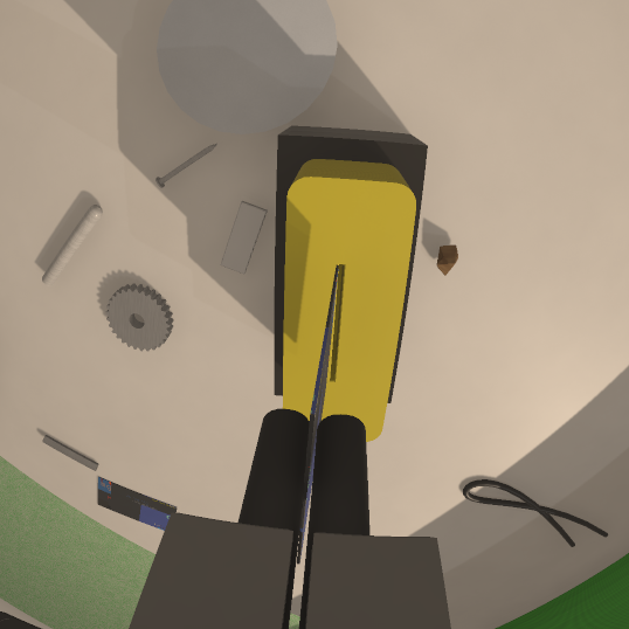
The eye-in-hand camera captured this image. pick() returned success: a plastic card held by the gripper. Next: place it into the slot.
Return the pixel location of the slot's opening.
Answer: [336, 327]
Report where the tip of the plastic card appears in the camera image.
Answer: [330, 330]
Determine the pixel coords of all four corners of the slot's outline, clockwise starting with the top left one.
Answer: [338, 265], [344, 265], [334, 380], [329, 380]
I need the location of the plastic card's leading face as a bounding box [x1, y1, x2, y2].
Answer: [324, 268, 338, 384]
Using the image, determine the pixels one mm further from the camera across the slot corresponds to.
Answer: 2.1
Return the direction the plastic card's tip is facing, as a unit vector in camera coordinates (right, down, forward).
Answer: [0.09, -0.37, 0.93]
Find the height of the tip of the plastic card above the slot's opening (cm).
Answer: 1.03 cm
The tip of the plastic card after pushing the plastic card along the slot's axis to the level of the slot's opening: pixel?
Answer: [331, 317]
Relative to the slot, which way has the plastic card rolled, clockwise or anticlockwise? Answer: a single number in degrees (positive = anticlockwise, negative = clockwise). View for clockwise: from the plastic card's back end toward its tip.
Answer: -1.4
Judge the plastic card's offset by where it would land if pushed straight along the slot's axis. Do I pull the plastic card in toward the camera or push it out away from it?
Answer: Push it out away from the camera, 4.3 mm.
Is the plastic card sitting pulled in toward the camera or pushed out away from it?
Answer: Pulled in toward the camera, 4.3 mm.
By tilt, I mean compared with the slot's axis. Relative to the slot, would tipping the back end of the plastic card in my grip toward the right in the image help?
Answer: Yes
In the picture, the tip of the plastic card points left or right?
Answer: right
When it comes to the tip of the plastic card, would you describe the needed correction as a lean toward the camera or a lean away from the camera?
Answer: Toward
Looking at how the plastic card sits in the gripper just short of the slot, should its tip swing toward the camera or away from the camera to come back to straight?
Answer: Its tip should swing 2.3° toward the camera.
